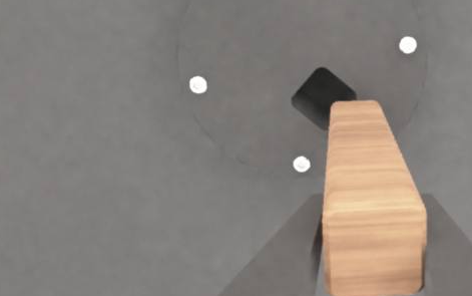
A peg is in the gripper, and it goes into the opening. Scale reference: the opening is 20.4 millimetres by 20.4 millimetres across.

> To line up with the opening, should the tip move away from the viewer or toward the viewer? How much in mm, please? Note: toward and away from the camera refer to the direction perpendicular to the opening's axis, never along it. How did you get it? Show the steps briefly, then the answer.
Tip at (355, 124), opening at (324, 99)
Gap along the axis ≈ 1.8 mm
Pushed straight in, it lands at (355, 123)
Its miss has a component of 23.9 px away from the viewer
Scale that way ≈ 2.43 px/mm
Offset = 23.9 / 2.43 = 9.8 mm
Answer: 9.8 mm toward
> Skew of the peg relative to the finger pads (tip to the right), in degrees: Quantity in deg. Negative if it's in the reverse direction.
-5
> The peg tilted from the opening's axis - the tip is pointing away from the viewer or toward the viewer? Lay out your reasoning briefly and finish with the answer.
If it were straight, the peg would be seen about 19° from end-on
It's seen about 14° from end-on
Its back end leans 19 - 14 = 5° toward the viewer, so its tip points away from the viewer
Answer: away
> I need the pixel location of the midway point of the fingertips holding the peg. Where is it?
(371, 199)
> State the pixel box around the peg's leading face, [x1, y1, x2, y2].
[333, 102, 377, 146]
